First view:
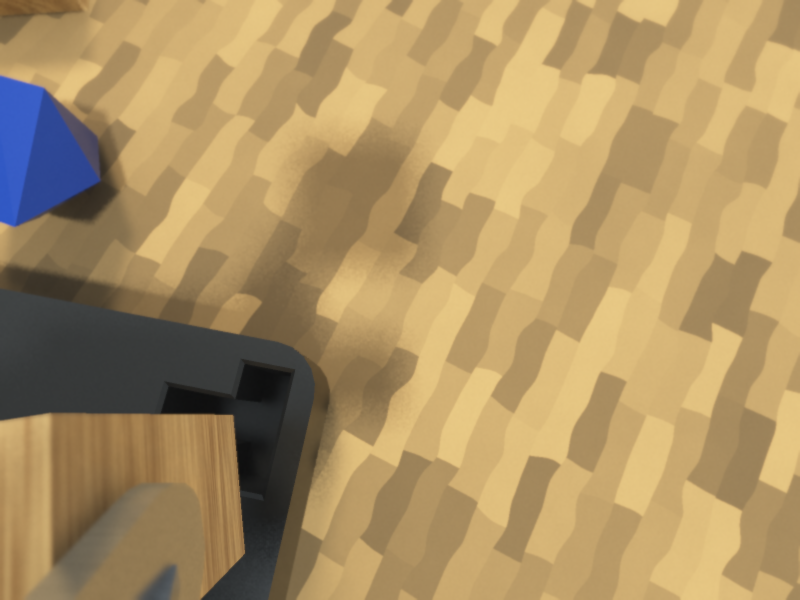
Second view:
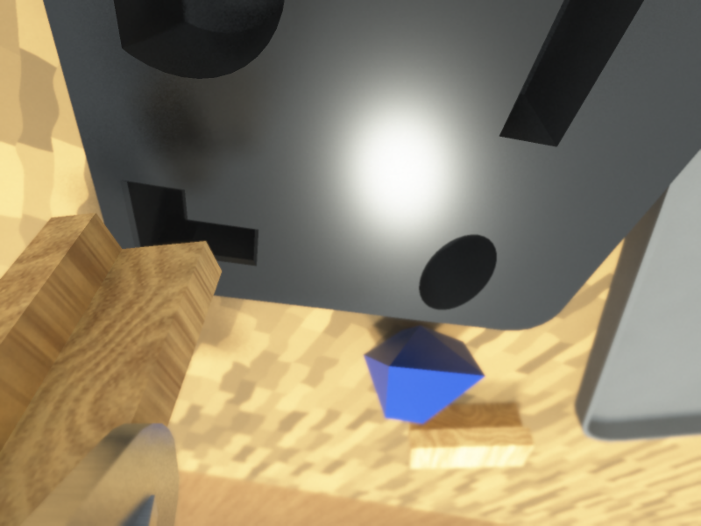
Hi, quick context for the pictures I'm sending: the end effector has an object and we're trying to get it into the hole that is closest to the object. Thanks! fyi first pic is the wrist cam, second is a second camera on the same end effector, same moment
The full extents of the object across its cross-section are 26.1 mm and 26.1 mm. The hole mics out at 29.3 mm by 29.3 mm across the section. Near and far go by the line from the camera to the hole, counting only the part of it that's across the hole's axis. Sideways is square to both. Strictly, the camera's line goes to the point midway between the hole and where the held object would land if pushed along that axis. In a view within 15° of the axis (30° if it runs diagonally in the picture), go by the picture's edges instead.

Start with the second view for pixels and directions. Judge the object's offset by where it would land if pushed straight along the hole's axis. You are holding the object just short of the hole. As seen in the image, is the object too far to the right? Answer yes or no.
No

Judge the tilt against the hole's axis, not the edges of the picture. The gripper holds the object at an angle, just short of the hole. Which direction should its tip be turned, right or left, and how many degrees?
Left, 2 degrees

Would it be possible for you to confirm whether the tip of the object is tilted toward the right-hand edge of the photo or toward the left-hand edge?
It is tilted toward the right-hand edge.

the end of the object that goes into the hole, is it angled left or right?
right

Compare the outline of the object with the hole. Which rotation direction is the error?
Counterclockwise

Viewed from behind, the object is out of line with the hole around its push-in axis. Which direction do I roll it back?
Clockwise

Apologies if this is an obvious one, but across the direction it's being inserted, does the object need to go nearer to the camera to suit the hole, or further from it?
further
